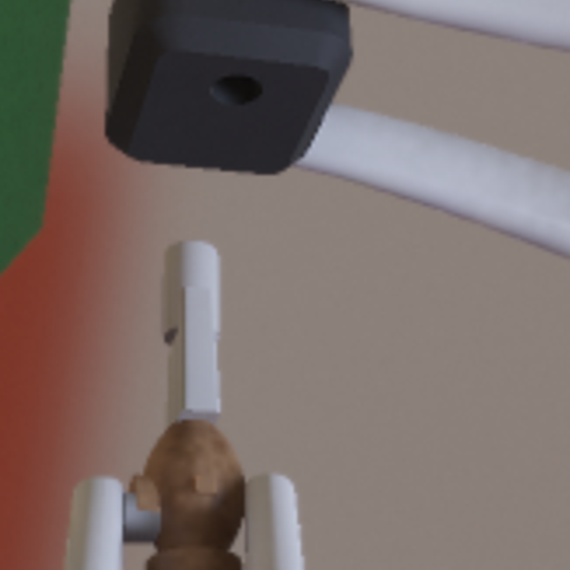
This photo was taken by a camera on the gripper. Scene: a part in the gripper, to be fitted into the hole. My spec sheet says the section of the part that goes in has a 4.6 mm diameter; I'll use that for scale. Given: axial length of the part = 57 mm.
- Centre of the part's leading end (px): (190, 253)
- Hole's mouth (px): (236, 90)
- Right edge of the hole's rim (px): (262, 89)
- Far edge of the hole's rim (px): (236, 105)
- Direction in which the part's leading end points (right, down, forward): [-0.02, -0.79, 0.61]
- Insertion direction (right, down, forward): [-0.02, -0.79, 0.61]
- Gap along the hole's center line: 18.2 mm
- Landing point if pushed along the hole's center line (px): (188, 77)
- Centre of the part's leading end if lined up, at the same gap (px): (242, 265)

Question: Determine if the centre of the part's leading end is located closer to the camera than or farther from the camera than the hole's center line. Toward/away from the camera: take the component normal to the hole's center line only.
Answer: Closer

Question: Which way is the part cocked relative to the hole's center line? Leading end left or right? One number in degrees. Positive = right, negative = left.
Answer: 0

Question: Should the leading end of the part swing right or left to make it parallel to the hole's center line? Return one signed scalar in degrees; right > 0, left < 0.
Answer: 0
